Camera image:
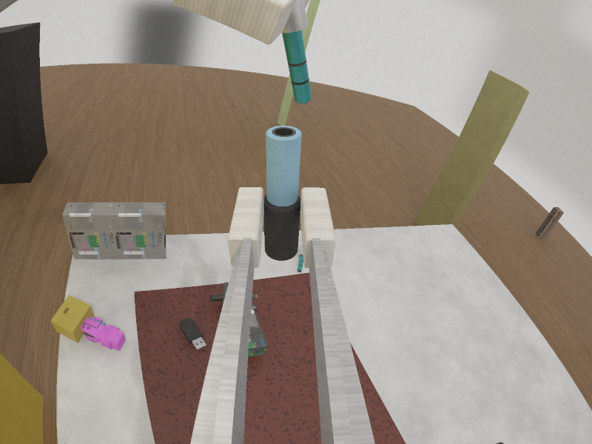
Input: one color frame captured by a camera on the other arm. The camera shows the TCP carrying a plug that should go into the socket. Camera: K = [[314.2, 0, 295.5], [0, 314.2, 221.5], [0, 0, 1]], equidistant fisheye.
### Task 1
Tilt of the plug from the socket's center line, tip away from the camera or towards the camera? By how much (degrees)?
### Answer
Away, 16°
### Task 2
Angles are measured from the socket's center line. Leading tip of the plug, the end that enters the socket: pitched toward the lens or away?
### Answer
Away
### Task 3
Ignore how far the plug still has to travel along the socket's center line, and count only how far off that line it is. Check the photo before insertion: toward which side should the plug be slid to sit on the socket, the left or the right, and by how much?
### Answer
The left, 7 mm
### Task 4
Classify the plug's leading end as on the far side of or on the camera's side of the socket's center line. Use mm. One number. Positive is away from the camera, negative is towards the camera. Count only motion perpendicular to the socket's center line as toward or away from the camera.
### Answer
1
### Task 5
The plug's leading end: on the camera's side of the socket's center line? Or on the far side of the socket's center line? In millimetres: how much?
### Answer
Far side, 1 mm
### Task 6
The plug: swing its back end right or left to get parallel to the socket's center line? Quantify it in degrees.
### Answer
Right, 11°
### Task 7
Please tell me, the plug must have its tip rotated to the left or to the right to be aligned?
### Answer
To the left.
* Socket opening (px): (283, 132)
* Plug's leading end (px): (303, 100)
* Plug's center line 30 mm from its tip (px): (291, 26)
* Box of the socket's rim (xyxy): [274, 128, 293, 135]
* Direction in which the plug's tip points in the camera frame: [0.14, 0.55, 0.82]
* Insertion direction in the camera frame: [-0.04, 0.76, 0.65]
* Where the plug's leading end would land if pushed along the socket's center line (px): (301, 131)
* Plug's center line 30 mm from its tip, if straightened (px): (308, 20)
